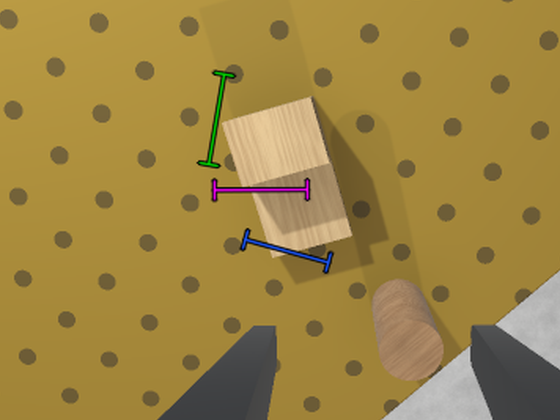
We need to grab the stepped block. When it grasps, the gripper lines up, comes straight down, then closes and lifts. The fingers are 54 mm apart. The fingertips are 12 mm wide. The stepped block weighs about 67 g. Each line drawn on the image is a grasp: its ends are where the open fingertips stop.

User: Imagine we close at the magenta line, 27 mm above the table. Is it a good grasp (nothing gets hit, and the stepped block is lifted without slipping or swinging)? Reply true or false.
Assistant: false
